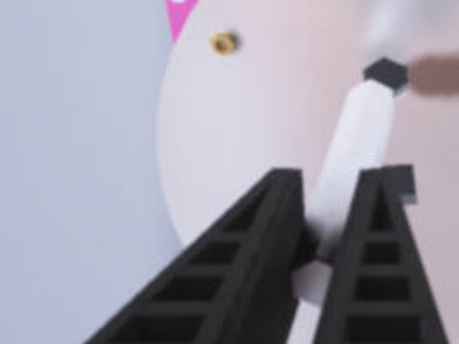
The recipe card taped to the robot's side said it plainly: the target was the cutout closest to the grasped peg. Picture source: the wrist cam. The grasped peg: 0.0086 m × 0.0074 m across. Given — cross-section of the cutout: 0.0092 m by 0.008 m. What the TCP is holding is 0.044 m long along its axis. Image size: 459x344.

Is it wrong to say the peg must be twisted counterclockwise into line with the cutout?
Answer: No
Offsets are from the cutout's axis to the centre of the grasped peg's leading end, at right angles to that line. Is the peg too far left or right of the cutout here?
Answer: left
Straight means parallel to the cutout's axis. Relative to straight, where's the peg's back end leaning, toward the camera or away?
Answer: It's leaning away from the camera.
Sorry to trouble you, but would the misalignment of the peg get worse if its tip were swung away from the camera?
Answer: No
